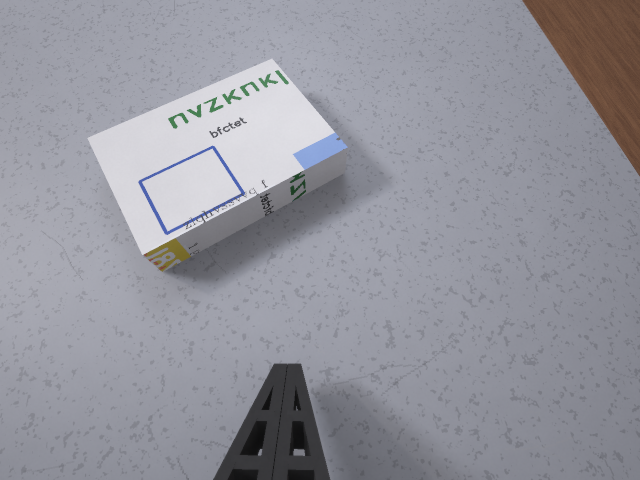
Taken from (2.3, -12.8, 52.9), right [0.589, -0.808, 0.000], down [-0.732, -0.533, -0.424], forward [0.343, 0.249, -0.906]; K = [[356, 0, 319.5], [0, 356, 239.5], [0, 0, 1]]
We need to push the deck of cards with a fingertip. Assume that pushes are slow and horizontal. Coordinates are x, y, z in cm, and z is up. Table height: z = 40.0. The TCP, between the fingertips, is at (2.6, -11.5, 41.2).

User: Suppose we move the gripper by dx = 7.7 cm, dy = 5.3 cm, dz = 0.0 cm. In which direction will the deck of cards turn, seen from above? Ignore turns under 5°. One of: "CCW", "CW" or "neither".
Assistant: CCW

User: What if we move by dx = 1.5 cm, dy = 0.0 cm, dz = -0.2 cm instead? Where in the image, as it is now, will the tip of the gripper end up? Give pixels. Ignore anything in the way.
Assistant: (316, 332)

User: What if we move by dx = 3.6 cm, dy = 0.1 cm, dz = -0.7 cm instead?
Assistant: (349, 285)

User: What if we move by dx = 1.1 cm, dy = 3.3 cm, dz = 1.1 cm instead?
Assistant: (224, 272)

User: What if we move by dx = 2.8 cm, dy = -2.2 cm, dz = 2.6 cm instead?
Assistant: (413, 321)
